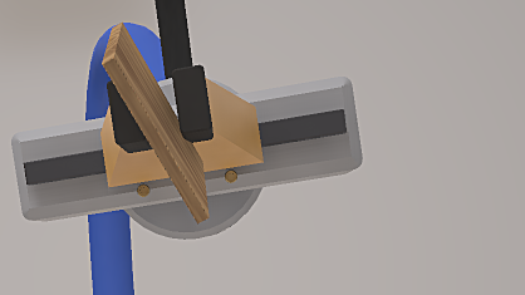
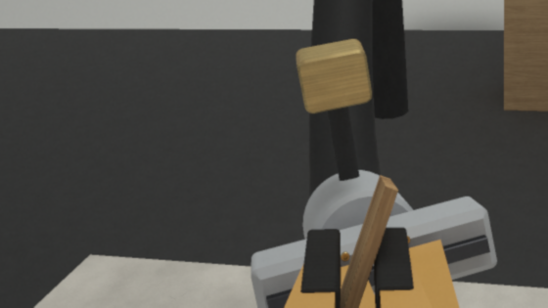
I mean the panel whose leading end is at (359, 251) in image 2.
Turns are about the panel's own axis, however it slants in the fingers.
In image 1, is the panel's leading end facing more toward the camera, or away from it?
Toward

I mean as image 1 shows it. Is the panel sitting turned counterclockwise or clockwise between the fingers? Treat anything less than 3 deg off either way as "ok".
Counterclockwise

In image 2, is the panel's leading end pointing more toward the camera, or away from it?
Away
